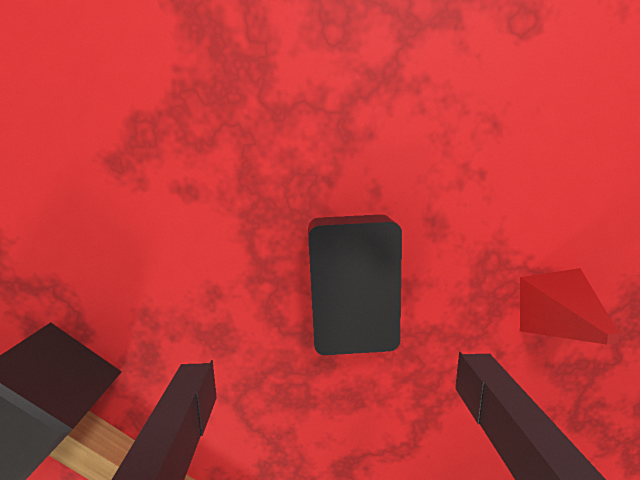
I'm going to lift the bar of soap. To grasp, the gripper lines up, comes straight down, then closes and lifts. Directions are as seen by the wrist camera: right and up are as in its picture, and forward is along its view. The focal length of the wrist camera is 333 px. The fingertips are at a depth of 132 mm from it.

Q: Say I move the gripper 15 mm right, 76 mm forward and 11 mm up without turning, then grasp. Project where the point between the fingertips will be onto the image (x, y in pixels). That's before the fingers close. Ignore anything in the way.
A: (354, 307)

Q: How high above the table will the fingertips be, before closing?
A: 19 mm

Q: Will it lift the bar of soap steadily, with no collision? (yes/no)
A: yes
